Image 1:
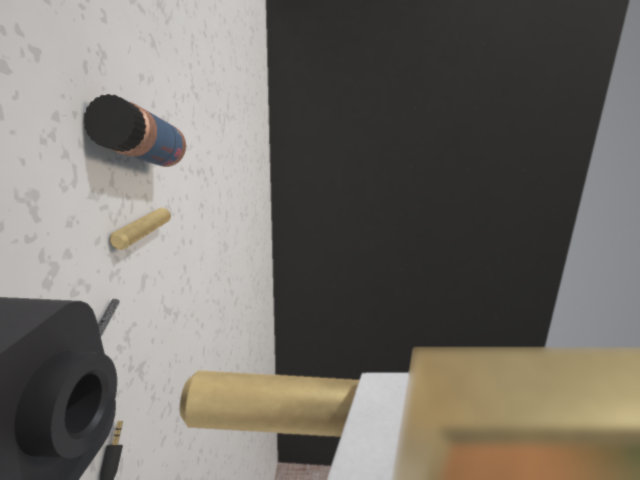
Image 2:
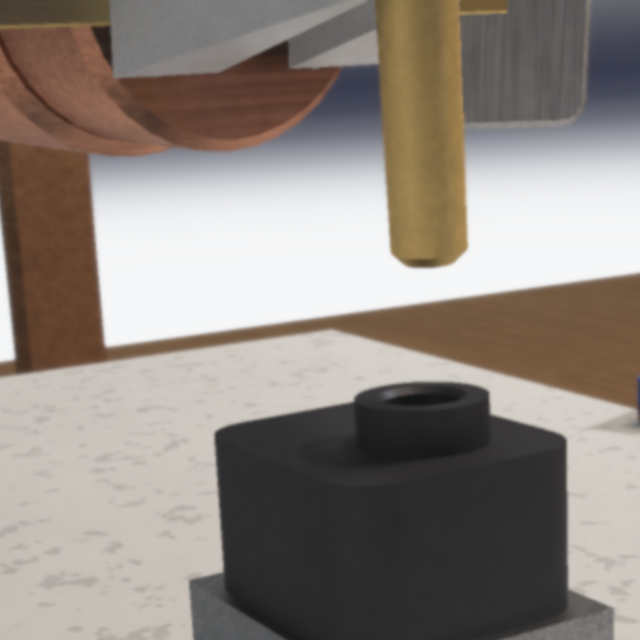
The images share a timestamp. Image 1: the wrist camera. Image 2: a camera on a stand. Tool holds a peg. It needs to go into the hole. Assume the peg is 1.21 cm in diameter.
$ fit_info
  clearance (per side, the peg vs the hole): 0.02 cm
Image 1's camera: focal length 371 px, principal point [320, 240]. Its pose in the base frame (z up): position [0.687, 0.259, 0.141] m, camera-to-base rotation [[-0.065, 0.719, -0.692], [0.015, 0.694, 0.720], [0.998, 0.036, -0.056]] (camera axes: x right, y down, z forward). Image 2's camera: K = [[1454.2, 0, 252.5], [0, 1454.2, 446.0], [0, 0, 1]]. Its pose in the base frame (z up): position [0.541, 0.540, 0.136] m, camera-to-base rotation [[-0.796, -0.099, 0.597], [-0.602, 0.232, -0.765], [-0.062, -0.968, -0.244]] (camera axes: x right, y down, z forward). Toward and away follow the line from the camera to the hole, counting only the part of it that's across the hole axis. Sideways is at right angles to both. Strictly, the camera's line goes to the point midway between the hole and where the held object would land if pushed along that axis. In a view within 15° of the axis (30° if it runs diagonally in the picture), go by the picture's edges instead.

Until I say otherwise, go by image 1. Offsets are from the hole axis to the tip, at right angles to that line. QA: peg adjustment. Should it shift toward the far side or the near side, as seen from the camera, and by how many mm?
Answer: Near side, 1 mm
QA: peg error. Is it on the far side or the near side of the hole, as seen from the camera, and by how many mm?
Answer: Far side, 1 mm
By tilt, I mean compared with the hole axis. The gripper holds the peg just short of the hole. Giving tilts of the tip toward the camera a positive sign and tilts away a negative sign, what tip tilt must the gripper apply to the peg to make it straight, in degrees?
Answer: -5°
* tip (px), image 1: [185, 397]
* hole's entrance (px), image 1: [88, 403]
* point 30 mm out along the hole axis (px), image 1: [219, 411]
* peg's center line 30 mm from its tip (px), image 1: [316, 405]
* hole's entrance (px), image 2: [421, 395]
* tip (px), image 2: [429, 262]
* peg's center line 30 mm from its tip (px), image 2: [419, 64]
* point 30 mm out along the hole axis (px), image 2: [414, 206]
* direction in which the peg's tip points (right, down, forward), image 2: [0.09, 0.94, 0.33]
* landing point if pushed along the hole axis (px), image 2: [434, 397]
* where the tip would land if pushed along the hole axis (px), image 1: [95, 392]
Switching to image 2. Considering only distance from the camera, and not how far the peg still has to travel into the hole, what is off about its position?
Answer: It is too close to the camera
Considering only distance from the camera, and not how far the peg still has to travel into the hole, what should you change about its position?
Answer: Move it farther from the camera
